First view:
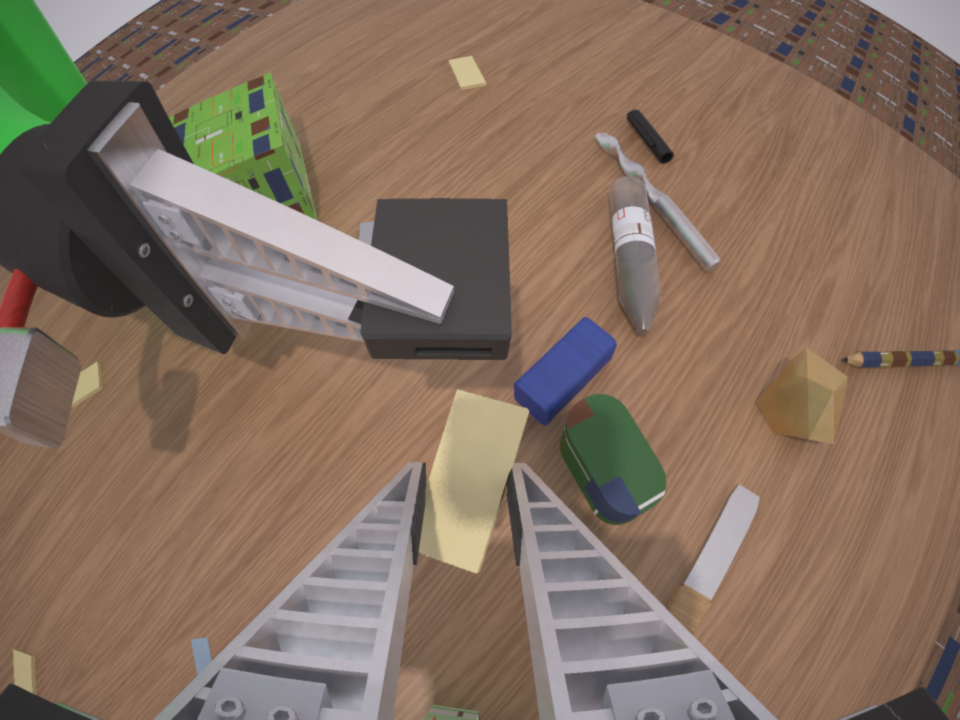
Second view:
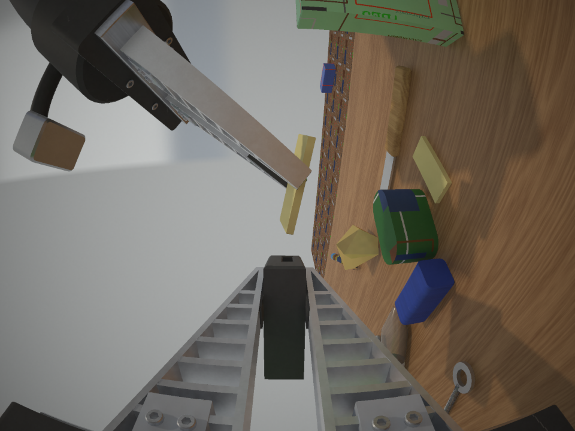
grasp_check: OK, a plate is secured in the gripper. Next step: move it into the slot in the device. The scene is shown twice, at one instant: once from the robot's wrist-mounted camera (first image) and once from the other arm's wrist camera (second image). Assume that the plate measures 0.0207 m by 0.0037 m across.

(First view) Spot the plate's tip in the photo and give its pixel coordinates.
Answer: (493, 399)

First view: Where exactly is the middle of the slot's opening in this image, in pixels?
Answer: (453, 351)

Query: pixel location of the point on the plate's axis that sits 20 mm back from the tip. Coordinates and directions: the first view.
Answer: (471, 469)

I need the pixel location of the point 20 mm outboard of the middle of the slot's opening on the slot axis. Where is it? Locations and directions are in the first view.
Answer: (452, 418)

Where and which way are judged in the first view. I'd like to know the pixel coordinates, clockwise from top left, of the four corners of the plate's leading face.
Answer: (457, 389), (528, 408), (529, 410), (460, 391)

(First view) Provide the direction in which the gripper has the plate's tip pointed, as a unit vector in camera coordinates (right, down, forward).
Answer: [0.29, -0.94, 0.18]

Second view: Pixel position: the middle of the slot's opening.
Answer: (287, 258)

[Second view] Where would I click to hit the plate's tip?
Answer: (286, 227)

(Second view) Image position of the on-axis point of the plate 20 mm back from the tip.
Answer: (294, 189)

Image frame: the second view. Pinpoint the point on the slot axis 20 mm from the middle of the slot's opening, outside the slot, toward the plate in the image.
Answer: (287, 216)

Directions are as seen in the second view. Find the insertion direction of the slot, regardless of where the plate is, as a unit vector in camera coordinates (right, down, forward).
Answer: [-0.01, 1.00, -0.03]

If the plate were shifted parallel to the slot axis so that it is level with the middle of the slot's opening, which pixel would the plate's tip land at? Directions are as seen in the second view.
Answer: (285, 256)

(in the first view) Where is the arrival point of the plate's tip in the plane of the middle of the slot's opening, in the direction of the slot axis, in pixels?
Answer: (492, 351)

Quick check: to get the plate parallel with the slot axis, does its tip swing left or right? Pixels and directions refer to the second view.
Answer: Right

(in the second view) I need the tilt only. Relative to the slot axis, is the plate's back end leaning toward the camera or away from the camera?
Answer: Toward

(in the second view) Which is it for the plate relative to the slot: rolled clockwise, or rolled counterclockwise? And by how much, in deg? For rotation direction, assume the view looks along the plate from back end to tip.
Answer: 12 deg counterclockwise

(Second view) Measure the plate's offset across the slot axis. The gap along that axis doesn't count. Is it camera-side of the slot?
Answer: No.

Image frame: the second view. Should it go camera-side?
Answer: Yes.

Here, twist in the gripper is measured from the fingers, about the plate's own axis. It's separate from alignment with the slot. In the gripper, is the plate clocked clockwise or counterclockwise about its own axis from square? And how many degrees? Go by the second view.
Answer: 14 deg counterclockwise

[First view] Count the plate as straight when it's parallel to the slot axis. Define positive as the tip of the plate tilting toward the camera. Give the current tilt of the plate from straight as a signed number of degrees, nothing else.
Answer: 12

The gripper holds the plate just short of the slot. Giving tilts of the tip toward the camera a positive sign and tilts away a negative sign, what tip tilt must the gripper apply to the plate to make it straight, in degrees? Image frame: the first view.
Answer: -12°
